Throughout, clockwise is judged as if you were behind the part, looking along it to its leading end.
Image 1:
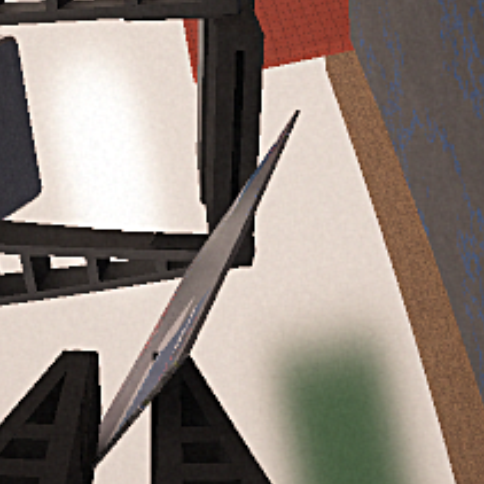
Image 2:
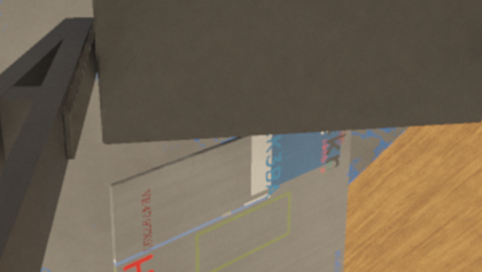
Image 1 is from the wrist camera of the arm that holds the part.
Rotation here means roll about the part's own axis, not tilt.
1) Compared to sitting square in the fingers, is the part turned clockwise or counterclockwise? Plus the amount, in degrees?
27.8° clockwise
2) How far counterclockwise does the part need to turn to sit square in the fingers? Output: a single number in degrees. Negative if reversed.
27.8
